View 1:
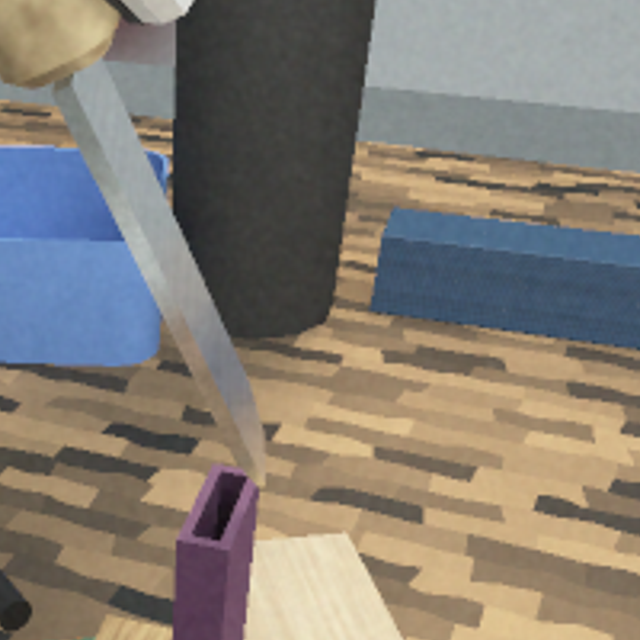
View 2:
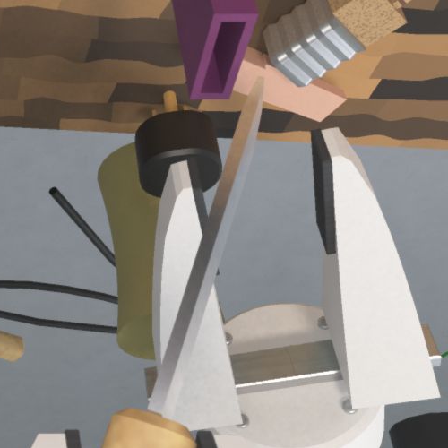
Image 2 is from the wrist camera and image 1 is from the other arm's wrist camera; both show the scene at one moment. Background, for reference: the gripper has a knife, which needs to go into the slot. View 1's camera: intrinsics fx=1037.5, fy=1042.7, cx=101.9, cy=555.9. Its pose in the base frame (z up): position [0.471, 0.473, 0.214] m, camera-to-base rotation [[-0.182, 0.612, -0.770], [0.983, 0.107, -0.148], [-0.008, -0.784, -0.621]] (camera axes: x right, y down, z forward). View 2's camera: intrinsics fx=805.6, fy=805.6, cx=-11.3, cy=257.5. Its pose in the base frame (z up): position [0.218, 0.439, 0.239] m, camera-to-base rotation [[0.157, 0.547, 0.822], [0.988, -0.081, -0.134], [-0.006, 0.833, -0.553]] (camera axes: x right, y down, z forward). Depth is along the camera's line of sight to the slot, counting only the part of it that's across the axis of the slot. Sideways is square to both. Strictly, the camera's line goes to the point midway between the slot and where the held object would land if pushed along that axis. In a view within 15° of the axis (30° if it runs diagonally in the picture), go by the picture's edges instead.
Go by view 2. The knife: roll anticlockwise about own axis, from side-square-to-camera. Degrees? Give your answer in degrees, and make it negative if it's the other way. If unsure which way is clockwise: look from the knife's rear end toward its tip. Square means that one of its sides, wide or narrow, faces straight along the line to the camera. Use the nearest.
+7
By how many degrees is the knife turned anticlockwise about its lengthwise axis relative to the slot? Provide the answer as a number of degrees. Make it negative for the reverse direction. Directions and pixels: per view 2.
+13
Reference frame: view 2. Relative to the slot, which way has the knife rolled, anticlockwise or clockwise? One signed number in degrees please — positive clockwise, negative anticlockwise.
-13
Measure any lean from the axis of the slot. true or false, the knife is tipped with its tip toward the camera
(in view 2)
true
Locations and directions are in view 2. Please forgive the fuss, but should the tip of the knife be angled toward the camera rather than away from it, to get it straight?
No
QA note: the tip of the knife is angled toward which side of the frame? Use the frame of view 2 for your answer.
Right
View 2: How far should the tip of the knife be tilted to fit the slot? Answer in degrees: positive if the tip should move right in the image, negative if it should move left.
-25°
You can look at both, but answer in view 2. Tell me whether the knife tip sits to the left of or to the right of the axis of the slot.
right
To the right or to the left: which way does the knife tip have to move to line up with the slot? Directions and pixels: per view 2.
left
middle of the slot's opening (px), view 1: [220, 504]
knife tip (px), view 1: [261, 459]
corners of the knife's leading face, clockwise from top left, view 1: [256, 434], [263, 432], [266, 485], [258, 487]
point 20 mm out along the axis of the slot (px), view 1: [229, 393]
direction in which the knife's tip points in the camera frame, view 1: [0.42, 0.62, 0.66]
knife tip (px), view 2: [259, 93]
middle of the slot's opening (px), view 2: [222, 59]
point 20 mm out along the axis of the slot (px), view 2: [238, 135]
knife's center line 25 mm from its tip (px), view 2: [224, 209]
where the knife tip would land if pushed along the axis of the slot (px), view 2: [251, 58]
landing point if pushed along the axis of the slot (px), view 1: [255, 511]
